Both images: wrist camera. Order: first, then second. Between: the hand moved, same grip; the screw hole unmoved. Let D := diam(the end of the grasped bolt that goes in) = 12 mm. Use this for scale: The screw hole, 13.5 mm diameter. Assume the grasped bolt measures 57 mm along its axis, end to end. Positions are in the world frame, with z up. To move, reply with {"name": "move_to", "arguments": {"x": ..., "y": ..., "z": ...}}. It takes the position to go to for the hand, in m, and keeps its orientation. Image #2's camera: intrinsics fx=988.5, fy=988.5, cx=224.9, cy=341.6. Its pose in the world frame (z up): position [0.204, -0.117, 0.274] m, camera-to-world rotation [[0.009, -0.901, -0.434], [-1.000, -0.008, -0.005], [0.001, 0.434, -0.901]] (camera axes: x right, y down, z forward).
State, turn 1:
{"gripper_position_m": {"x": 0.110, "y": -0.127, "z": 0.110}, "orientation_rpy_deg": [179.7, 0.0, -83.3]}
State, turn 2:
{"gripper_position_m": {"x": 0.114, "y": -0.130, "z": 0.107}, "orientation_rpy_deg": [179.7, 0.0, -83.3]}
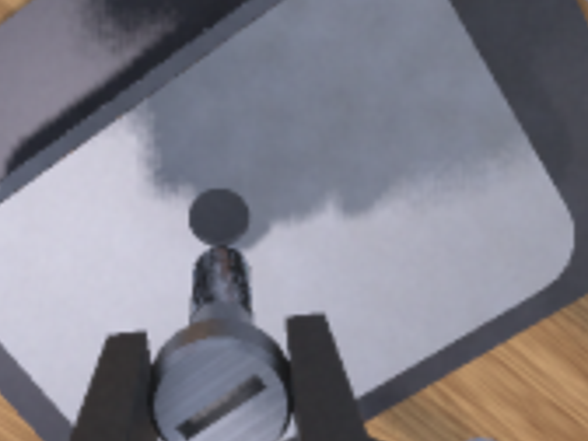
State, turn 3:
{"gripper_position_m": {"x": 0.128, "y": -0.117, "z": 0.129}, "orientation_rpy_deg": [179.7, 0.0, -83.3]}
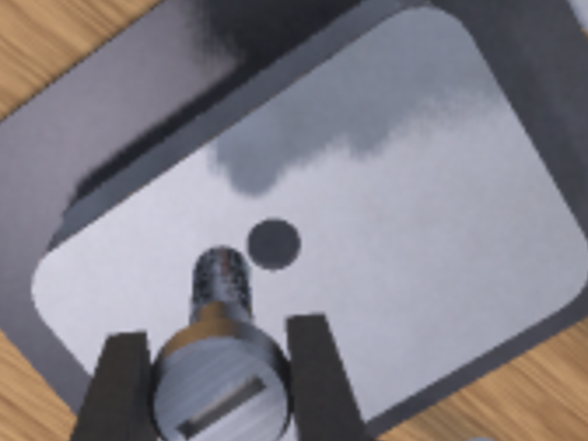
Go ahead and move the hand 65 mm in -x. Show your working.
Now at {"x": 0.128, "y": -0.117, "z": 0.129}
Move by {"x": -0.065, "y": 0.000, "z": 0.000}
x: 0.128 - 0.065 = 0.063
y: -0.117 + 0.000 = -0.117
z: 0.129 + 0.000 = 0.129
Final answer: {"name": "move_to", "arguments": {"x": 0.063, "y": -0.117, "z": 0.129}}
